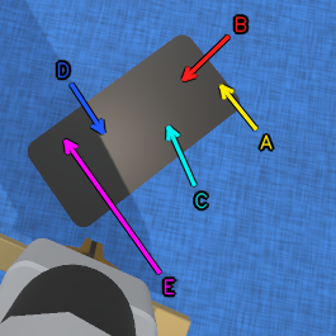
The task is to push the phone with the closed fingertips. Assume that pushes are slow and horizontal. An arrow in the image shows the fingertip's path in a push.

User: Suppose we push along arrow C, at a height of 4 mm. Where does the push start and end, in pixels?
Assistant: From (194, 184) to (168, 127)

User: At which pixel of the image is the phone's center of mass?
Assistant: (134, 126)

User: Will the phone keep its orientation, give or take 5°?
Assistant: No.
